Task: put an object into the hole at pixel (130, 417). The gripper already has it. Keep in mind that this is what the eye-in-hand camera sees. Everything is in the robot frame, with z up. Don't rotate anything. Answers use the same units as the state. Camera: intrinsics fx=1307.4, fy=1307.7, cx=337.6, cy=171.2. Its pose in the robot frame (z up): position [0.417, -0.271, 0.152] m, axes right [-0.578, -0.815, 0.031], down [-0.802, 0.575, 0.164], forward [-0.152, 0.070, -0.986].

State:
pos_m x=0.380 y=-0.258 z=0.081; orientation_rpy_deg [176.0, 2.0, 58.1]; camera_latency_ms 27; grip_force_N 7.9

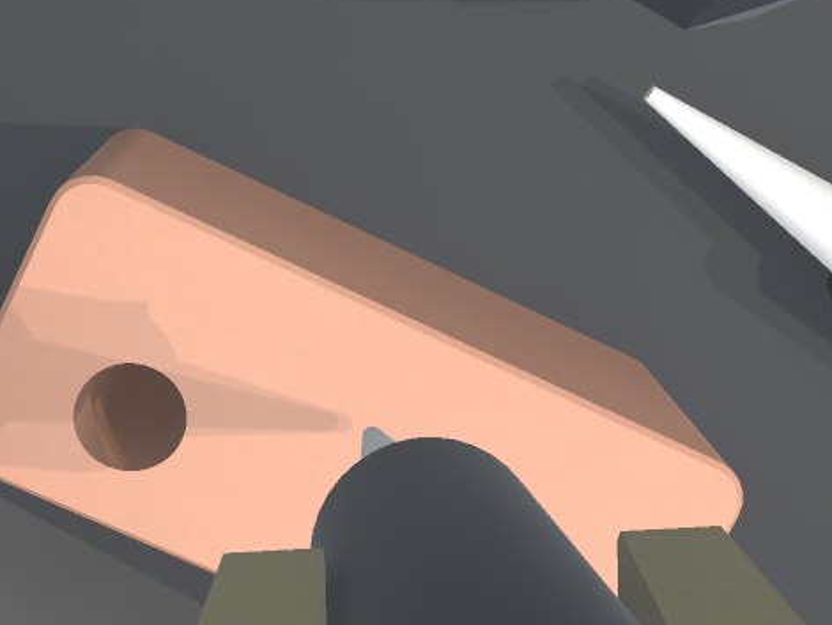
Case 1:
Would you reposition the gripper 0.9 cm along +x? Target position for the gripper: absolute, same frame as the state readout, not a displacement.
x=0.389 y=-0.258 z=0.081

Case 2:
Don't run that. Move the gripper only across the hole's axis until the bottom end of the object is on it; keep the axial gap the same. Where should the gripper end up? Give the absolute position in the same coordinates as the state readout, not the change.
x=0.394 y=-0.240 z=0.081
